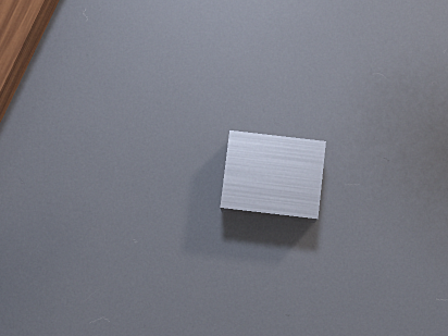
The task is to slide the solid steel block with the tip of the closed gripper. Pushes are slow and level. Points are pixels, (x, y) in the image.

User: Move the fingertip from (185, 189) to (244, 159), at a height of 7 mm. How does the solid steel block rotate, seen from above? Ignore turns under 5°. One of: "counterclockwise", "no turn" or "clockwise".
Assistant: clockwise
